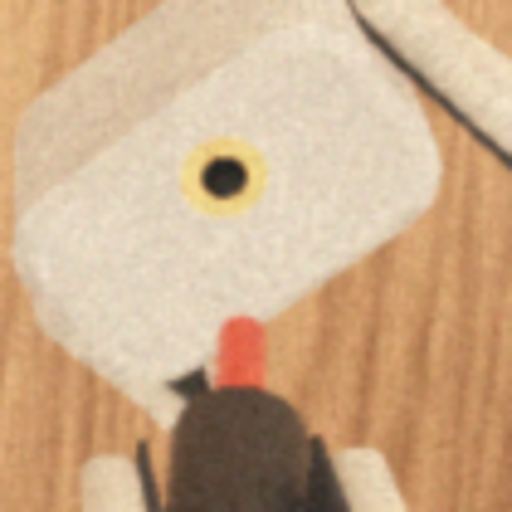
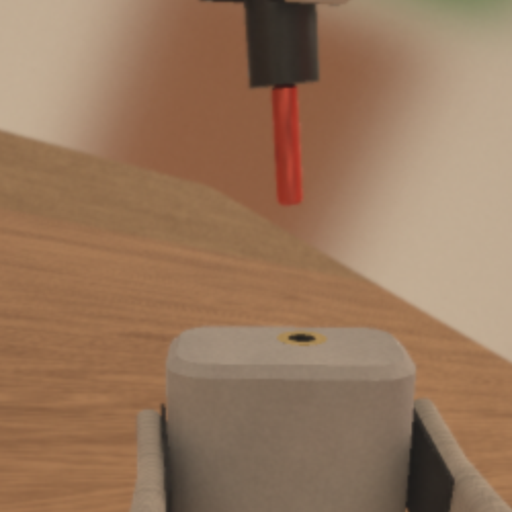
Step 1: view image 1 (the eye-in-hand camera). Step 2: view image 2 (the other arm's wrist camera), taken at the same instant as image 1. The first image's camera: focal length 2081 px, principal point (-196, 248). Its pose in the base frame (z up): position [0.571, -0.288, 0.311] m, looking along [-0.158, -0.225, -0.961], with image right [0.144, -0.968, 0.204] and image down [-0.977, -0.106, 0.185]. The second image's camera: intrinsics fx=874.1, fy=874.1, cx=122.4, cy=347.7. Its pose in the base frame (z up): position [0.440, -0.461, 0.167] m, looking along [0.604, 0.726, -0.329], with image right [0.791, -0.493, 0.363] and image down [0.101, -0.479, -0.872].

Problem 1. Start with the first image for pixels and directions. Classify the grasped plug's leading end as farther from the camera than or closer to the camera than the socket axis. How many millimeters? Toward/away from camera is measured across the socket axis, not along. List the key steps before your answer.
The first image: leading end at (241, 333), socket at (224, 177)
The second image: leading end at (290, 204), socket at (301, 338)
Let g be the gap along the axis, d the offset away from the first image's camera, and s the offset to the right in the first image
s ≈ -1.0 mm
In the first image it looks 13.2 mm out along the axis: 0.42 g + 0.91 d + 0.01 s = 13.2
In the second image it looks 20.8 mm out along the axis: 0.96 g - 0.27 d - 0.11 s = 20.8
Solving: g = 22.7 mm, d = 4.0 mm
Answer: farther, 4.0 mm

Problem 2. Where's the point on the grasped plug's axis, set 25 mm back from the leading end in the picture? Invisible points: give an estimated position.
(238, 493)

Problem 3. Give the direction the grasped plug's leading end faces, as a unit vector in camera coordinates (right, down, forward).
[0.19, -0.44, 0.88]

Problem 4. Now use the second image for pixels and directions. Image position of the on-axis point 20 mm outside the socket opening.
(306, 218)

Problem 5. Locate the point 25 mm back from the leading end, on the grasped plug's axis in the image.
(281, 36)

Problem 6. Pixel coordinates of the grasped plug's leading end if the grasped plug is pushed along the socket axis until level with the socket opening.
(286, 343)

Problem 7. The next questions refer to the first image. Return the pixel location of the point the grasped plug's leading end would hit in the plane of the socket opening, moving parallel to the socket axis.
(220, 218)
